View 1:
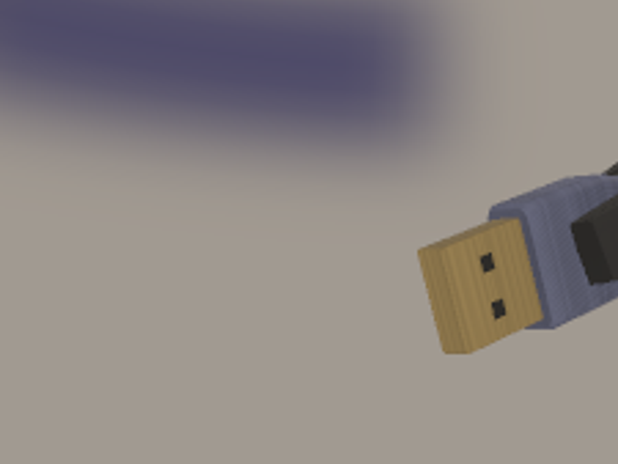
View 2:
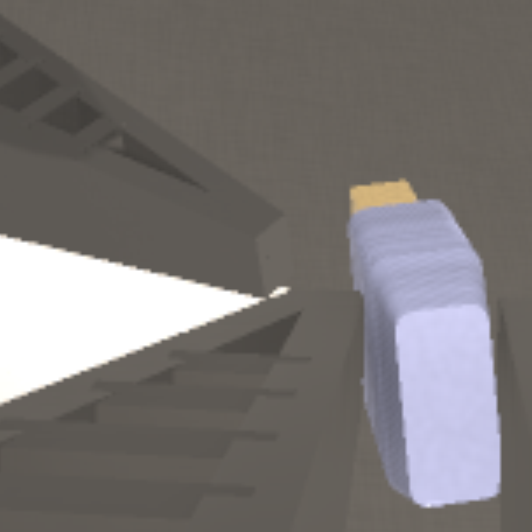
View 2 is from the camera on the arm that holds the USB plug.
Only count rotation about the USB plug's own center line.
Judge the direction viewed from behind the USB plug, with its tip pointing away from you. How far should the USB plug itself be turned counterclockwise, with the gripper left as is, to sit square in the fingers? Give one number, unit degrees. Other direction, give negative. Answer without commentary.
-7.5
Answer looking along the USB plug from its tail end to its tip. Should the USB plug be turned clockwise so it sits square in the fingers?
yes
